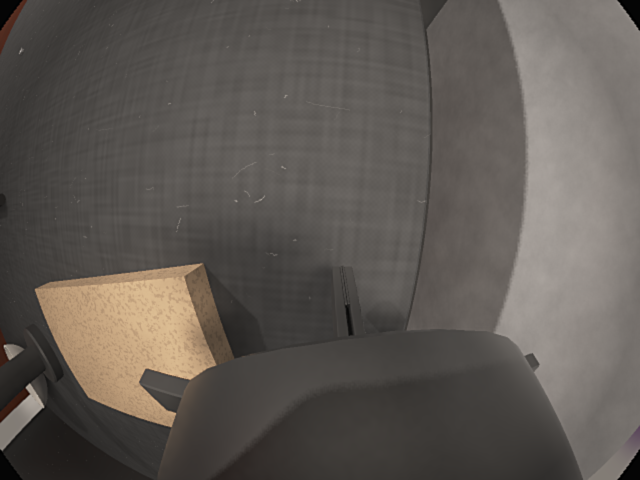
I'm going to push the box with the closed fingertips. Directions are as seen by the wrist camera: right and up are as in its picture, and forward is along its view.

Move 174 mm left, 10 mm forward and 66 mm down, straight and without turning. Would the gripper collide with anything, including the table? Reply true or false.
true
